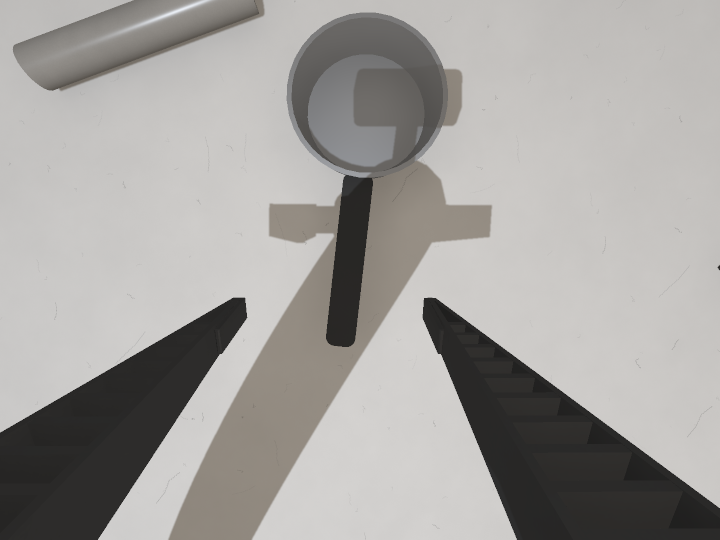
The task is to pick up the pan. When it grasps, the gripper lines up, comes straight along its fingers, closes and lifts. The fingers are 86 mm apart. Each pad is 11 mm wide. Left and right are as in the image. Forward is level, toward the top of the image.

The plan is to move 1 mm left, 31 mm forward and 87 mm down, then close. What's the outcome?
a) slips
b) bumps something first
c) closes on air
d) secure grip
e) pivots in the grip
e
